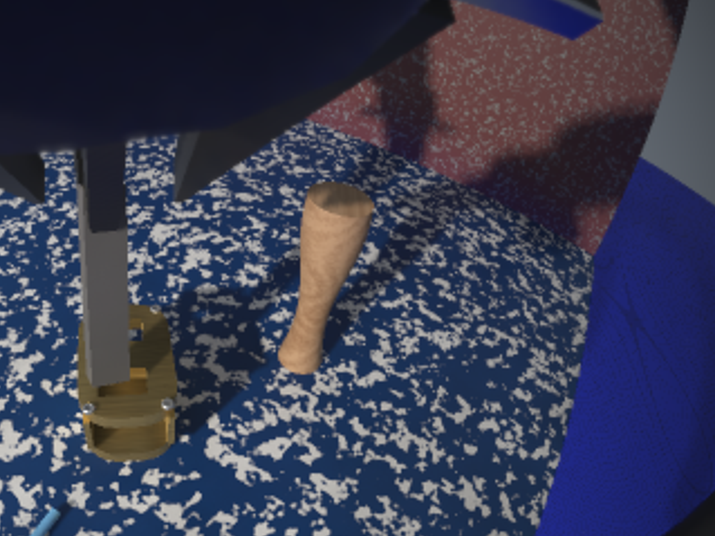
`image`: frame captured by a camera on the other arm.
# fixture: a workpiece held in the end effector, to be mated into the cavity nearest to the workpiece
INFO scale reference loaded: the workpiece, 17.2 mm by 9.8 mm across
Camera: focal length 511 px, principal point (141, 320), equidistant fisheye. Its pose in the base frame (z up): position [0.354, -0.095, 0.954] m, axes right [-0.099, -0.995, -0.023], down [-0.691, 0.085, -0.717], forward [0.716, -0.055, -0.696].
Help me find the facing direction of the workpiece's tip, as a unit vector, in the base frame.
[-0.31, 0.05, -0.95]
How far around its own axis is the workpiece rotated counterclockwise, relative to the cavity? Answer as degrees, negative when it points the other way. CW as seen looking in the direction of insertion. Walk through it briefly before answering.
Across its tip, its midline runs from (91, 382) to (125, 376)
Matched to the cavity, that would run from (90, 380) to (126, 378)
So it's rolled about 16° counterclockwise
Final answer: 16
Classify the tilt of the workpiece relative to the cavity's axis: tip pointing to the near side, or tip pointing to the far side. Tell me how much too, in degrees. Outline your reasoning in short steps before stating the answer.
If it were straight, the workpiece would be seen about 40° from end-on
It's seen about 58° from end-on
Its rear end leans 58 - 40 = 18° to the far side, so its tip points to the near side
Final answer: 18 degrees to the near side
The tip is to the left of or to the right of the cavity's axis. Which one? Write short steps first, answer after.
Tip at (108, 379), cavity at (122, 381)
Gap along the axis ≈ 4.1 mm
Pushed straight in, it lands at (108, 385)
Its miss has a component of 13.4 px left
Scale that way ≈ 2.19 px/mm
Offset = 13.4 / 2.19 = 6.1 mm
Final answer: Left
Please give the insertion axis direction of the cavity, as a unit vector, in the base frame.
[0.00, 0.00, -1.00]
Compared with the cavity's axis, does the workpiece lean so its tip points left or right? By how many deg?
3 degrees left
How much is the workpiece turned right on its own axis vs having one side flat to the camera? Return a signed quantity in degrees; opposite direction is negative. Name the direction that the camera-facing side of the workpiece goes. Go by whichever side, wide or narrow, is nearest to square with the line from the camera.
15
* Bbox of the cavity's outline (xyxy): [96, 367, 148, 396]
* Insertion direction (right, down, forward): [0.02, 0.72, 0.70]
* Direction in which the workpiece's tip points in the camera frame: [0.01, 0.90, 0.43]
